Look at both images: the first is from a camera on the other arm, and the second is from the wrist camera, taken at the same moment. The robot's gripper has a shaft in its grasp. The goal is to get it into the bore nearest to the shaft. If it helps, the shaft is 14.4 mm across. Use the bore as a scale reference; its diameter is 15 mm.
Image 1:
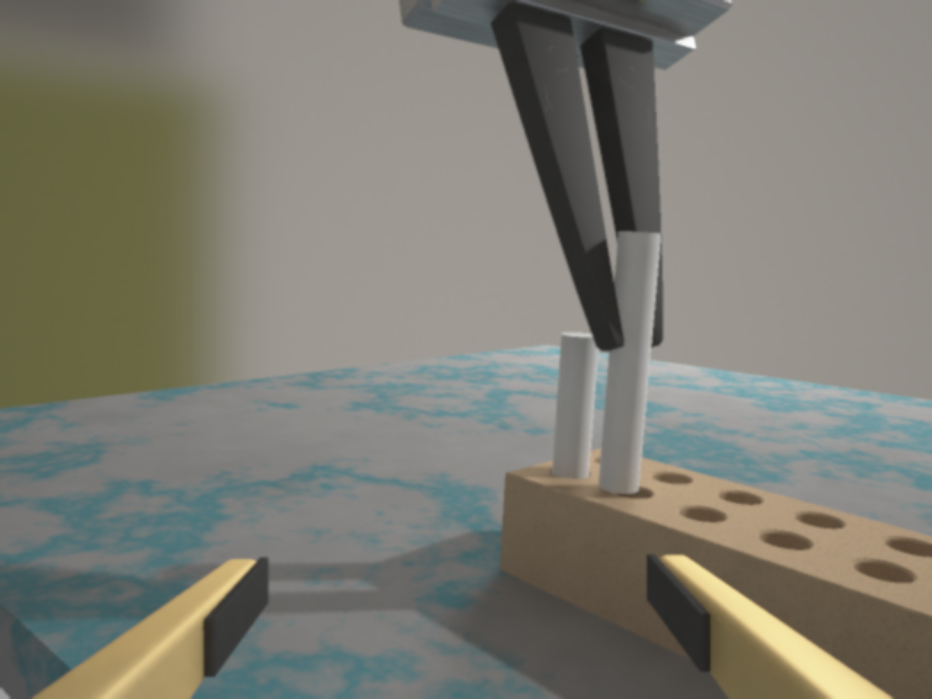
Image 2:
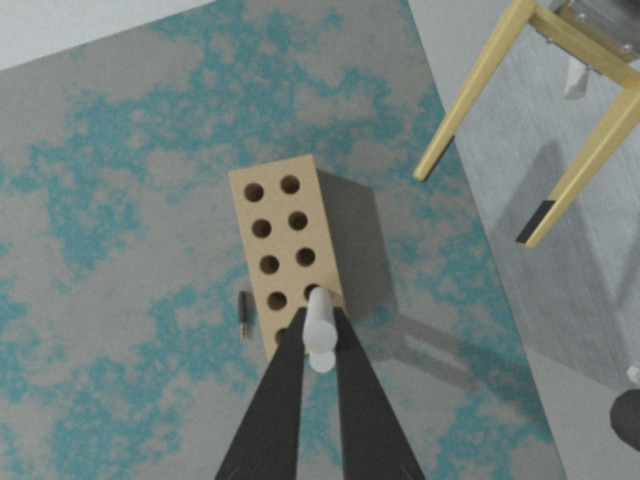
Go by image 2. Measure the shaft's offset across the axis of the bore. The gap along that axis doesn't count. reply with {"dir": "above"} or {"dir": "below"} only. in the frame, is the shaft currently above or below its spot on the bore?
{"dir": "below"}
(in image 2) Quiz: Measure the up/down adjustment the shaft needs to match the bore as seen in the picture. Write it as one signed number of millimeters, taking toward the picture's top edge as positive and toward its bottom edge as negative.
+2 mm
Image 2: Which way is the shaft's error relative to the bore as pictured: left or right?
Right
